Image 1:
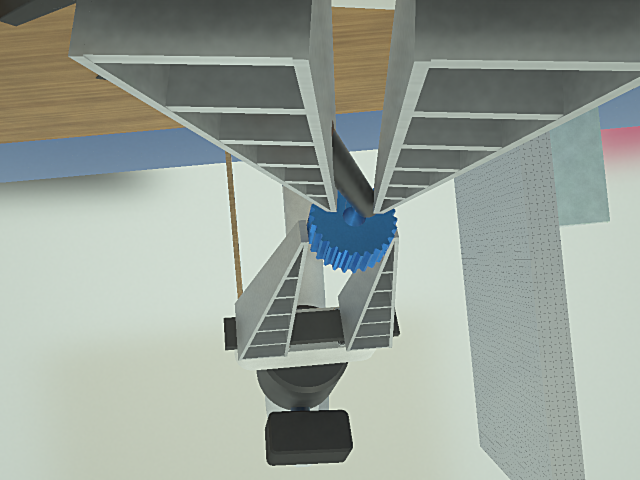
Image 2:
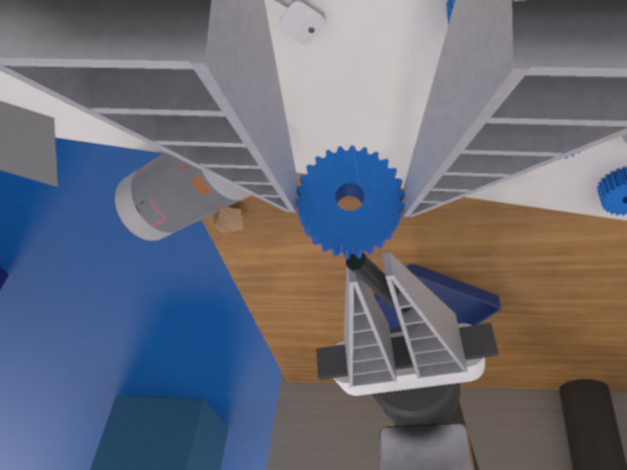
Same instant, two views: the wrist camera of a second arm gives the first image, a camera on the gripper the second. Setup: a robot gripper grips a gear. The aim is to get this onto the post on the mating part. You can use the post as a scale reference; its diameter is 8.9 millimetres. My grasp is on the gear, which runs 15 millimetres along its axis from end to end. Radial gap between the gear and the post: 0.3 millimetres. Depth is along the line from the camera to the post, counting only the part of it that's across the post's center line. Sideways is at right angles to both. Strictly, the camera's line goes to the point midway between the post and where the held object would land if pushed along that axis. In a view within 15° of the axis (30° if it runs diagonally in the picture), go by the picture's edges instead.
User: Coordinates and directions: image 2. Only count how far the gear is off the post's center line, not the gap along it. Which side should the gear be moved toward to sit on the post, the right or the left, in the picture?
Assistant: left

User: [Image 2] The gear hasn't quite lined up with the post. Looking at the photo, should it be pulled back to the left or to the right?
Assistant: It should be pulled back to the left.

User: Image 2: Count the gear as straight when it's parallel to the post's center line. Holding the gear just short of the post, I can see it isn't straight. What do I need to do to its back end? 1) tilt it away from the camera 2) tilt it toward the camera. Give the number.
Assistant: 1

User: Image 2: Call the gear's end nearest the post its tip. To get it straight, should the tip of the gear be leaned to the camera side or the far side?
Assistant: Lean it 28° to the camera side.

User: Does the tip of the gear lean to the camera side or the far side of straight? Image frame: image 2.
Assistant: It leans to the far side, by 28°.

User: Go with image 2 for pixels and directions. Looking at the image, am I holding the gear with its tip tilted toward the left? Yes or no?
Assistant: Yes
